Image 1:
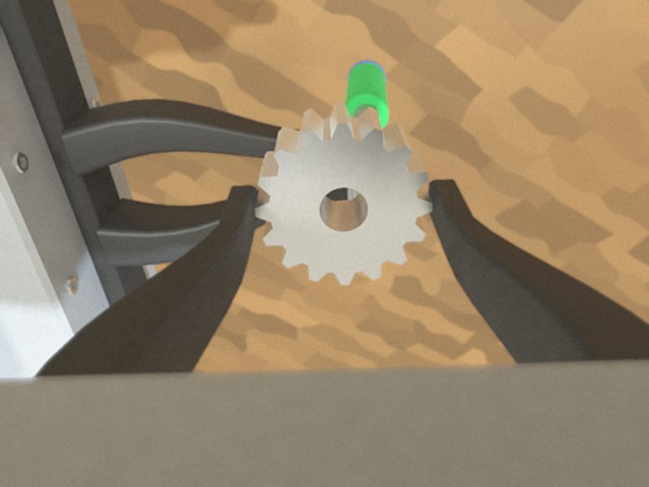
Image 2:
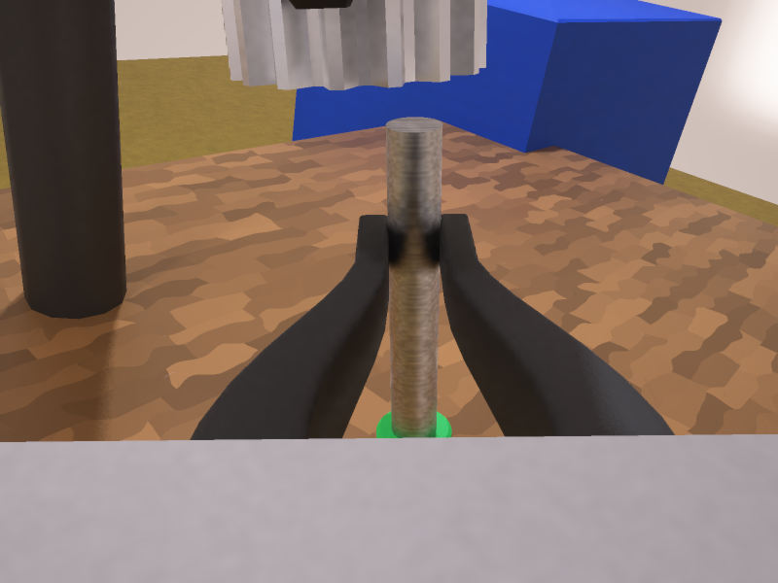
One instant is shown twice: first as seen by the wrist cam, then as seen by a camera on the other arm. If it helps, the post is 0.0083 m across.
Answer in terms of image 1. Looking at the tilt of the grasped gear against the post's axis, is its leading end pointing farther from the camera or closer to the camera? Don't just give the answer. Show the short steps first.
If it were straight, the grasped gear would be seen about 24° from end-on
It's seen about 23° from end-on
Its tail end leans 24 - 23 = 1° closer to the camera, so its leading end points farther from the camera
Answer: farther

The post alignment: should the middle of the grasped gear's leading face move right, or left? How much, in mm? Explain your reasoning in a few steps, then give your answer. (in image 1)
Leading end at [341, 182], post at [365, 194]
Gap along the axis ≈ 8.7 mm
Pushed straight on, it lands at [343, 165]
Its miss has a component of 23.8 px left
Scale that way ≈ 4.42 px/mm
Offset = 23.8 / 4.42 = 5.4 mm
Answer: 5.4 mm right

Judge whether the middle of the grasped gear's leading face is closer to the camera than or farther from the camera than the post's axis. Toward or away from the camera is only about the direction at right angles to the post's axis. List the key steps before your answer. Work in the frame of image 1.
Image 1: leading end at [341, 182], post at [365, 194]
Image 2: leading end at [358, 70], post at [414, 124]
Let g be the gap along the axis, d the offset away from image 1's camera, and s the offset to the right in image 1
s ≈ -5.4 mm
In image 1 it looks -2.6 mm out along the axis: 0.43 g + 0.9 d + 0.04 s = -2.6
In image 2 it looks 7.2 mm out along the axis: 0.96 g - 0.03 d + 0.27 s = 7.2
Solving: g = 8.8 mm, d = -6.9 mm
Answer: closer

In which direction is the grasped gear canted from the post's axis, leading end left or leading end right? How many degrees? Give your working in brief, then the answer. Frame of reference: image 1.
Leading end at [341, 182]
10 mm back along its center line: [343, 201]
If it were straight, that would be at [339, 203]
The difference has a component of 3.5 px right
At about 5.1 px/mm, that's 3.5 / 5.1 = 0.7 mm
Its tail end leans asin(0.7 / 10) = 4° that way, so its leading end points left
Answer: 4° left
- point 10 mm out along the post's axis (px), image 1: [365, 214]
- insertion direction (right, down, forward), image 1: [0.06, -0.50, 0.86]
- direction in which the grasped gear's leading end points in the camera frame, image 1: [-0.01, -0.48, 0.88]
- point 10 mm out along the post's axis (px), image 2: [414, 53]
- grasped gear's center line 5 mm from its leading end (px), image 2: [356, 30]
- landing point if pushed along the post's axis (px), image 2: [361, 133]
